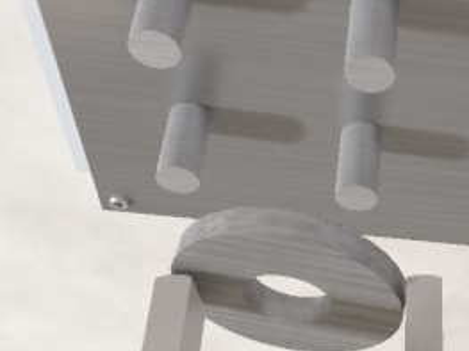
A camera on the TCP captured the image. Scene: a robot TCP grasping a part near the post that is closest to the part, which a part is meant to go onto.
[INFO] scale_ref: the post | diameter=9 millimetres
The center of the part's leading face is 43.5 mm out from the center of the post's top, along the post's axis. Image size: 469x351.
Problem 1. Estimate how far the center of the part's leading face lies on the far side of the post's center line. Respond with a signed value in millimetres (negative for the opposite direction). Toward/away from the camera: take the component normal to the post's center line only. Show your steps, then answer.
Leading end at [293, 274], post at [369, 74]
Gap along the axis ≈ 43.5 mm
Pushed straight on, it lands at [320, 60]
Its miss has a component of 7.1 px closer to the camera
Scale that way ≈ 4.07 px/mm
Offset = 7.1 / 4.07 = 1.7 mm
=> -1.7

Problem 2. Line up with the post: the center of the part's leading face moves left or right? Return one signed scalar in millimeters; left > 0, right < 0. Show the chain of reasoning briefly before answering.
Leading end at [293, 274], post at [369, 74]
Gap along the axis ≈ 43.5 mm
Pushed straight on, it lands at [320, 60]
Its miss has a component of 50.6 px left
Scale that way ≈ 5.75 px/mm
Offset = 50.6 / 5.75 = 8.8 mm
=> -8.8

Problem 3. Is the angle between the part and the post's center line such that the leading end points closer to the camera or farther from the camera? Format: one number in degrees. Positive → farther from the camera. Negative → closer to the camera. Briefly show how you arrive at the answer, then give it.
Leading end at [293, 274]
10 mm back along its center line: [279, 332]
If it were straight, that would be at [286, 333]
The difference has a component of 0.7 px farther from the camera
At about 3.18 px/mm, that's 0.7 / 3.18 = 0.2 mm
Its back end leans asin(0.2 / 10) = 1° that way, so its leading end points closer to the camera
=> -1

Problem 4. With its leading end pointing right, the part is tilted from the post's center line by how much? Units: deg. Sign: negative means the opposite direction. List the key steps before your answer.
Leading end at [293, 274]
10 mm back along its center line: [279, 332]
If it were straight, that would be at [286, 333]
The difference has a component of 7.5 px left
At about 7.05 px/mm, that's 7.5 / 7.05 = 1.1 mm
Its back end leans asin(1.1 / 10) = 6° that way, so its leading end points right
=> 6
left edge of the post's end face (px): [344, 71]
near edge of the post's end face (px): [372, 56]
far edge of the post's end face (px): [367, 92]
